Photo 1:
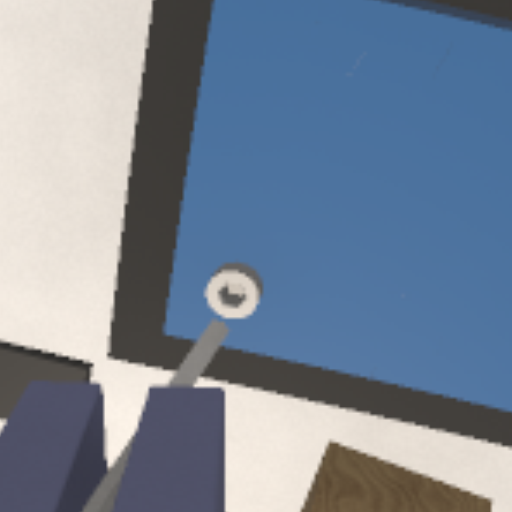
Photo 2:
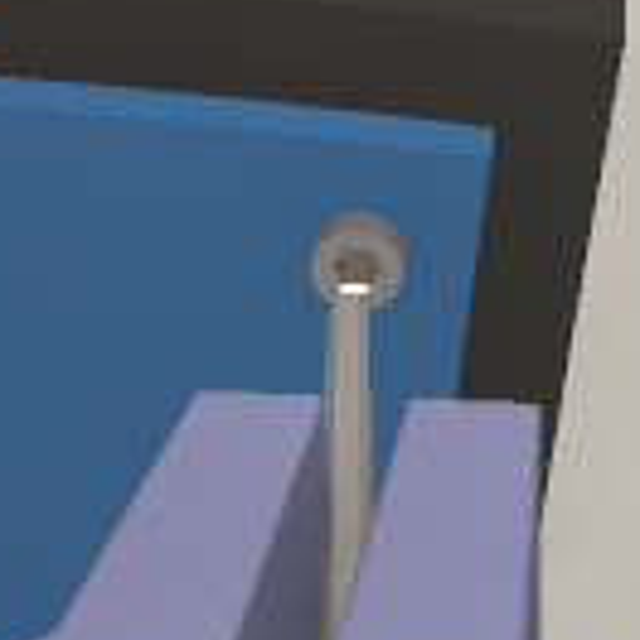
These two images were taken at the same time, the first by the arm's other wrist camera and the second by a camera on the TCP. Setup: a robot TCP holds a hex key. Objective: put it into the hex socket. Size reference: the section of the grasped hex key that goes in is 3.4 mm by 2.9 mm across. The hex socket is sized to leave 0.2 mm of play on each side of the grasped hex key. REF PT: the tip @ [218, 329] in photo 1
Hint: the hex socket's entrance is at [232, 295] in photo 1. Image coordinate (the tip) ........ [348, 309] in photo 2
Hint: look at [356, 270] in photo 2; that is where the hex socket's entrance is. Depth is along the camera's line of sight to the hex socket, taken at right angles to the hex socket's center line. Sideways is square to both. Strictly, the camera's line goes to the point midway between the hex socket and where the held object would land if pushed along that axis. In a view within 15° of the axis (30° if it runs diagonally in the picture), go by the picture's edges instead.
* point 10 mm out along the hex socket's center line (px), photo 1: [218, 323]
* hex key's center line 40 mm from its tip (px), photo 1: [125, 468]
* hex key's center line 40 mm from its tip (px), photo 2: [346, 584]
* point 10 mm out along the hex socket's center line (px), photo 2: [346, 324]
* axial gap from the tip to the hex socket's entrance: 10 mm
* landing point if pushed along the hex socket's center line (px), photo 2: [357, 259]
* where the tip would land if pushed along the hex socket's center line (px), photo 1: [231, 302]
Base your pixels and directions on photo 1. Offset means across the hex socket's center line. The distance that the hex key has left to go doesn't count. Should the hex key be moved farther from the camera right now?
No
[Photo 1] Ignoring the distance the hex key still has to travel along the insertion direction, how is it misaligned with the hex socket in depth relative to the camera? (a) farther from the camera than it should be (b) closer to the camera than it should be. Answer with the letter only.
a
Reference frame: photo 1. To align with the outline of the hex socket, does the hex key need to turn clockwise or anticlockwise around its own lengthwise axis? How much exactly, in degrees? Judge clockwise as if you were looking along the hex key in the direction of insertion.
Can't tell exactly from this view: probably between 13 degrees clockwise and 19 degrees anticlockwise. A closer look or another angle would help.
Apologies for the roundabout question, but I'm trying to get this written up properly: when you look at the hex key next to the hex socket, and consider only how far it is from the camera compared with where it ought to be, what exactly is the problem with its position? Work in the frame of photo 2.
It's too close to the camera
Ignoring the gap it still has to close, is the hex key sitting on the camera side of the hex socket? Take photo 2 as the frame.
Yes
